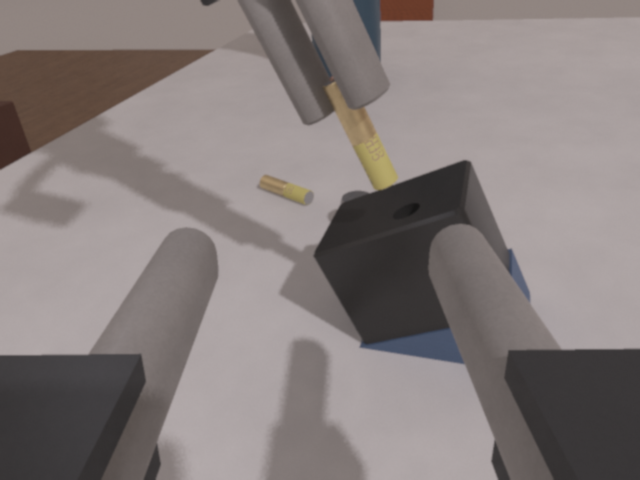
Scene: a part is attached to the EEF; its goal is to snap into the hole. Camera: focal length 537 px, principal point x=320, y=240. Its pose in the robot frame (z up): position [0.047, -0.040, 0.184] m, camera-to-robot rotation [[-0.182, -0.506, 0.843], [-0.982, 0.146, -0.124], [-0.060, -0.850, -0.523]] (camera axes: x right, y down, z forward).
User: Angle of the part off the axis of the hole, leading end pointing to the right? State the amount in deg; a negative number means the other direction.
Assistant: 0
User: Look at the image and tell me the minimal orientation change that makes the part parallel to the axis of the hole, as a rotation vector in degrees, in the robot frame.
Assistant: [0, 0, 0]
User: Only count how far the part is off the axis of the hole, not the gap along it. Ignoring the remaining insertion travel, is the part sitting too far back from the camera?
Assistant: No.
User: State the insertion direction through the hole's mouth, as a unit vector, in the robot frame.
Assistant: [-0.19, -0.38, -0.90]
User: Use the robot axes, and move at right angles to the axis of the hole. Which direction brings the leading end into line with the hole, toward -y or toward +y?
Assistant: -y
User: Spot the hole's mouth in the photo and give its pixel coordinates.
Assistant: x=406, y=211
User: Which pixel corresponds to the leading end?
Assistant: x=386, y=183
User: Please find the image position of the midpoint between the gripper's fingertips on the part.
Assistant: x=346, y=107
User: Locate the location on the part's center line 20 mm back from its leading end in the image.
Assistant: x=363, y=138
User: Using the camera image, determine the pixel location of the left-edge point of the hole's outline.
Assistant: x=392, y=217
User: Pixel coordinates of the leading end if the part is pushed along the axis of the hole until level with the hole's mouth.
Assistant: x=402, y=215
